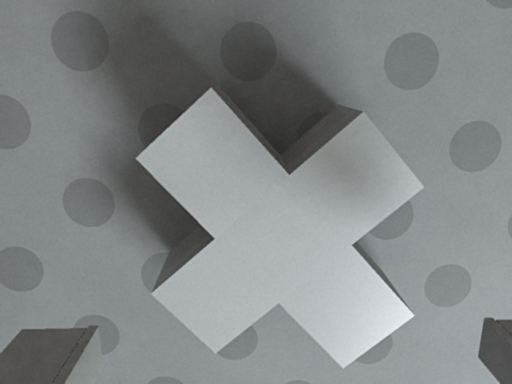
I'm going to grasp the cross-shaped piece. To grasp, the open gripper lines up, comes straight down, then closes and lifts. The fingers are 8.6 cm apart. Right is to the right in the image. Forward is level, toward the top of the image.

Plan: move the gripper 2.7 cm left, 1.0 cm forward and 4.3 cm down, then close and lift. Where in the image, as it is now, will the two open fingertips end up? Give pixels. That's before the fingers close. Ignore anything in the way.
[56, 236] and [327, 232]

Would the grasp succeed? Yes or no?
No
